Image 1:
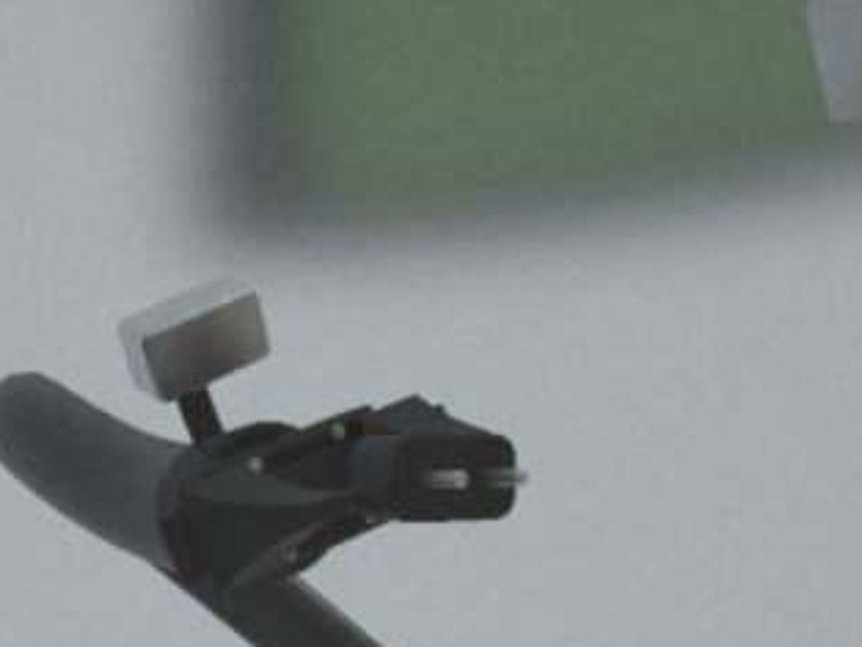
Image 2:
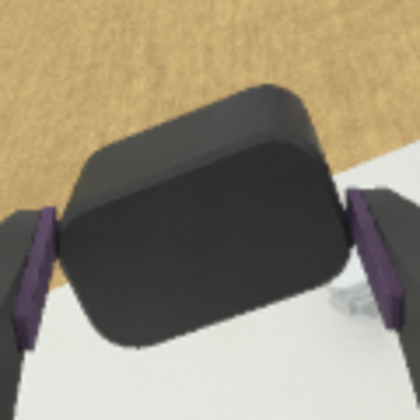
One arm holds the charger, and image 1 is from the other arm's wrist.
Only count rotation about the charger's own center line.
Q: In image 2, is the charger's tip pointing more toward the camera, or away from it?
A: away

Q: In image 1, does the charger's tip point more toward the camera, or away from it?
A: toward

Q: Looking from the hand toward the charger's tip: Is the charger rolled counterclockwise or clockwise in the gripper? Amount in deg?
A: 19° counterclockwise

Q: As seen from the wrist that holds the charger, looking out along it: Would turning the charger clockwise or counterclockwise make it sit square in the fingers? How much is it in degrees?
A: 19° clockwise

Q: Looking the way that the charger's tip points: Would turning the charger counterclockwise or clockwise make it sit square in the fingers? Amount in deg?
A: 19° clockwise
